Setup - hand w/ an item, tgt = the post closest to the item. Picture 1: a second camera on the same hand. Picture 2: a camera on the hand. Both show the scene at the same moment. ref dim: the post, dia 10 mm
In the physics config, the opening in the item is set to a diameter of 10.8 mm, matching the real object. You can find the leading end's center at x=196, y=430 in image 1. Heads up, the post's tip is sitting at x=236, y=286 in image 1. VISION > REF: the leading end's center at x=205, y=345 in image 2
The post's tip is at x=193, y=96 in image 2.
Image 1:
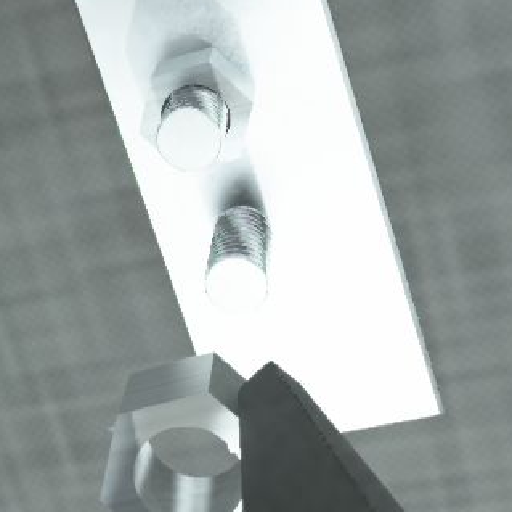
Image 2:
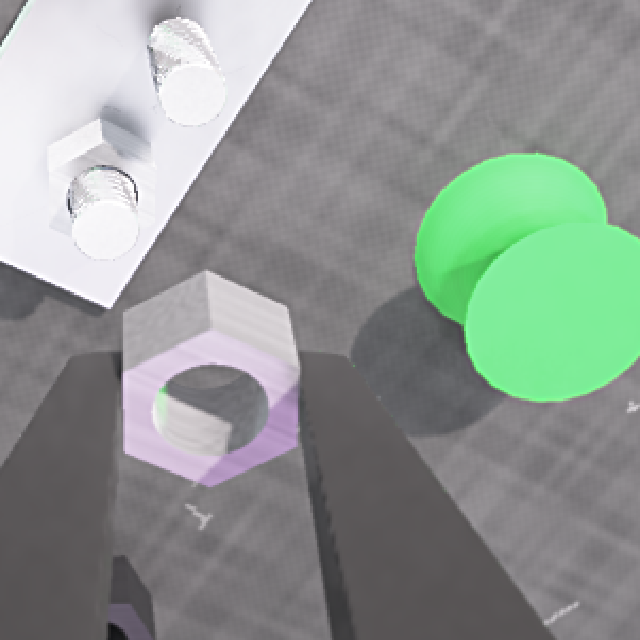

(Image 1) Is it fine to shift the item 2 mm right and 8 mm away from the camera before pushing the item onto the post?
Not yet. Swing the item's back end 6° away from the camera, pivoting on its leading end. Then make that move, and push it straight on.
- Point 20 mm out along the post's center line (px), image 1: x=226, y=364
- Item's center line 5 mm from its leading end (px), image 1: x=192, y=457
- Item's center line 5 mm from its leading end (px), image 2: x=208, y=382
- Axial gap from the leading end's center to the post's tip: 44 mm
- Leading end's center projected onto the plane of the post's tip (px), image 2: x=157, y=140
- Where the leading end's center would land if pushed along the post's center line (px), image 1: x=227, y=236
